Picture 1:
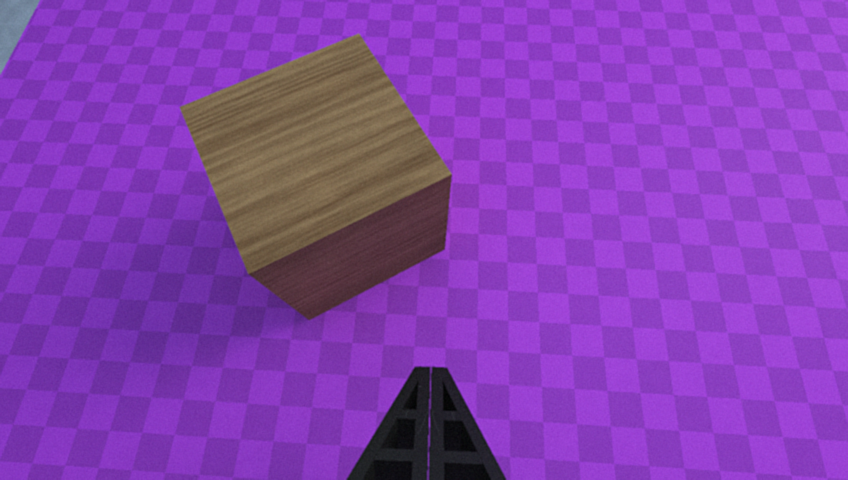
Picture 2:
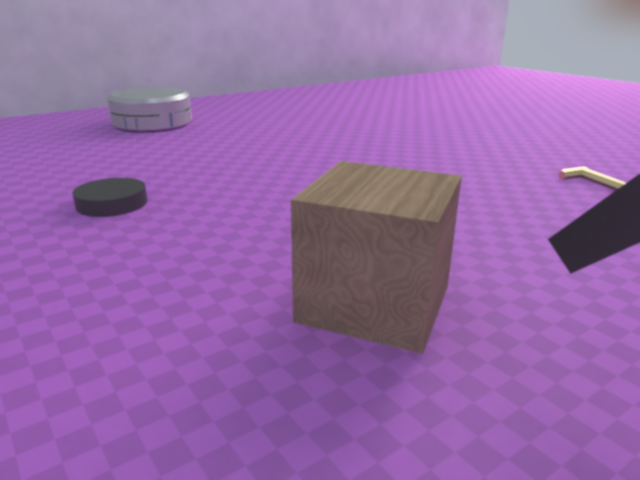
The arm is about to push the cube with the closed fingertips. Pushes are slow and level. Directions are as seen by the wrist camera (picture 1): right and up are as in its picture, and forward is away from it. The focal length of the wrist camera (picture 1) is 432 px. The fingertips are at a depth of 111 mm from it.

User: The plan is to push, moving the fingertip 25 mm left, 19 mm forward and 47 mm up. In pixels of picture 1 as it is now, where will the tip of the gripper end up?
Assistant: (345, 214)

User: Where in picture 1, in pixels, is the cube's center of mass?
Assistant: (332, 188)

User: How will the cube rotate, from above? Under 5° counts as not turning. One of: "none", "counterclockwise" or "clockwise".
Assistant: none

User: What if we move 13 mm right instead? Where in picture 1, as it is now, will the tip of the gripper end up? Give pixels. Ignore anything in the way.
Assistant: (482, 392)

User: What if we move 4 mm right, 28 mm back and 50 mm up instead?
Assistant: (455, 180)
